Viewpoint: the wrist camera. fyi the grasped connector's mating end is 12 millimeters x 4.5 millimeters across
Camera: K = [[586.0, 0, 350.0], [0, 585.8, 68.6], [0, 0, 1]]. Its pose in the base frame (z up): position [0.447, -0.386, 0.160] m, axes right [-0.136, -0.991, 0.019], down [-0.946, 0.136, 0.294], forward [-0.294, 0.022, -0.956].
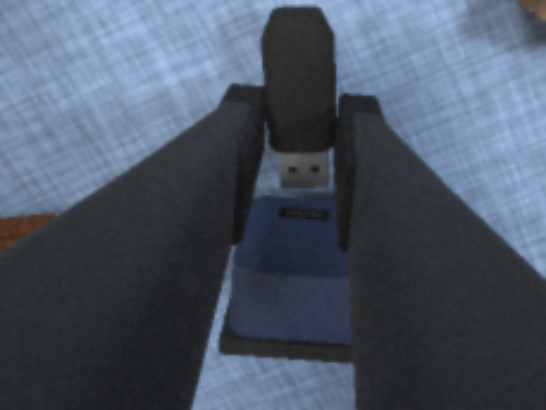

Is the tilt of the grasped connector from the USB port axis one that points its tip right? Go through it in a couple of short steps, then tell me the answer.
Tip at [305, 182]
30 mm back along its center line: [299, 74]
If it were straight, that would be at [316, 66]
The difference has a component of 15.2 px left
At about 4.42 px/mm, that's 15.2 / 4.42 = 3.4 mm
Its back end leans asin(3.4 / 30) = 7° that way, so its tip points right
So: yes

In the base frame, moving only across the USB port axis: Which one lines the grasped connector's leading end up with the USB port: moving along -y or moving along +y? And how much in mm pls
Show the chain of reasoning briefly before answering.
Move right ≈ 0.6 mm, along [-0.24, -0.97, -0.01]
Move farther from the camera ≈ 5.1 mm, along [0.00, 0.01, -1.00]
y: 0.6 × -0.97 + 5.1 × 0.01 = -0.5 mm
So: -y, 0.5 mm

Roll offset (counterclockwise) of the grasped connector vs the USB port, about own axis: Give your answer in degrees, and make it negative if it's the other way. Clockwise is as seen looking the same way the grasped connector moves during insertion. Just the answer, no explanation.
1

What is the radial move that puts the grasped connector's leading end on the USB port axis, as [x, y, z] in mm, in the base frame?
[-0.1, -0.5, -5.1]

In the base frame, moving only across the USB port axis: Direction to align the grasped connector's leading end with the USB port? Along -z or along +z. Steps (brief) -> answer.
Move right ≈ 0.6 mm, along [-0.24, -0.97, -0.01]
Move farther from the camera ≈ 5.1 mm, along [0.00, 0.01, -1.00]
z: 0.6 × -0.01 + 5.1 × -1.0 = -5.1 mm
So: -z

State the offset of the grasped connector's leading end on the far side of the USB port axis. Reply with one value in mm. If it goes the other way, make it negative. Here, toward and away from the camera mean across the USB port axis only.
-5.1

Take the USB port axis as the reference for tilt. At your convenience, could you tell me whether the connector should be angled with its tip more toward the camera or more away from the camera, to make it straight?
Toward

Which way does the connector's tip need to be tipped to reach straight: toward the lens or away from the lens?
Toward the lens, by 10°.

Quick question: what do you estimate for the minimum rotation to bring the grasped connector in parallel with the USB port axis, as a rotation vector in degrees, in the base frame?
[2, 9, -7]
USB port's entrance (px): [304, 213]
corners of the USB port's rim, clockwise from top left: [281, 206], [328, 210], [328, 220], [279, 216]
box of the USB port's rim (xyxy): [279, 206, 328, 220]
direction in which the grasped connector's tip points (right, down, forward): [0.01, 0.89, 0.45]
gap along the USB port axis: 11.6 mm
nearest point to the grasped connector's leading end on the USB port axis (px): [308, 173]
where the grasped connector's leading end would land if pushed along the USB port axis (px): [301, 224]
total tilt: 12°
